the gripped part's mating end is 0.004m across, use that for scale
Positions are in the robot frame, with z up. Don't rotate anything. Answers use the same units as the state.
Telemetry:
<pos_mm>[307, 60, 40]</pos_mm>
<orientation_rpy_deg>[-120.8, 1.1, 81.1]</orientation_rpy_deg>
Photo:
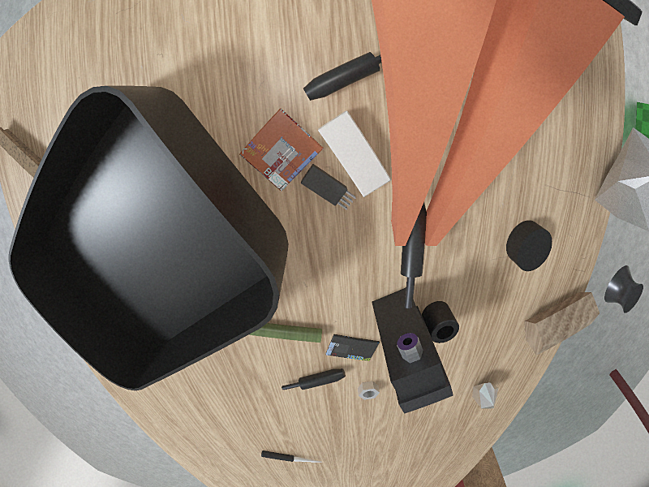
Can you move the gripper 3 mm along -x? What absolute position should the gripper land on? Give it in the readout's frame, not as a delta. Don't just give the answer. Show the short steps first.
Now at [307, 60, 40]
Move by [-3, 0, 0]
x: 307 - 3 = 304
y: 60 + 0 = 60
z: 40 + 0 = 40
Answer: [304, 60, 40]
